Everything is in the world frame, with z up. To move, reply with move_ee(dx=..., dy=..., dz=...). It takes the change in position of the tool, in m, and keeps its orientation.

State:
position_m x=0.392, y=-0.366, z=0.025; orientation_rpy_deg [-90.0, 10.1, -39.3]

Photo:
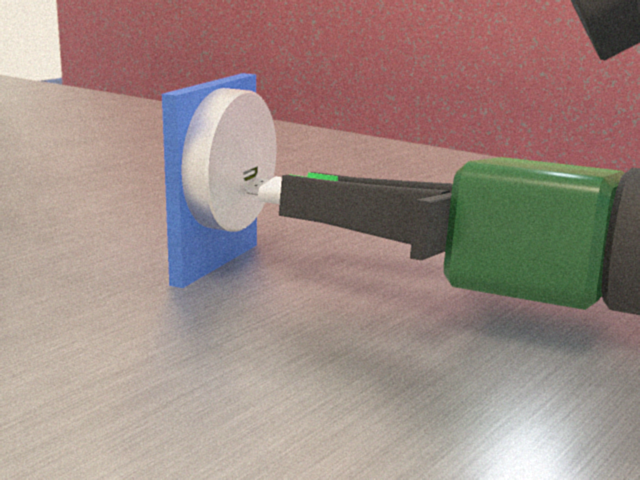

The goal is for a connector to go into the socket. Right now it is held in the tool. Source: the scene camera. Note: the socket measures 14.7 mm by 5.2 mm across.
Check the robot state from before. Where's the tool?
x=0.392, y=-0.366, z=0.025
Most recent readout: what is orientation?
[-90.0, 10.1, -39.3]
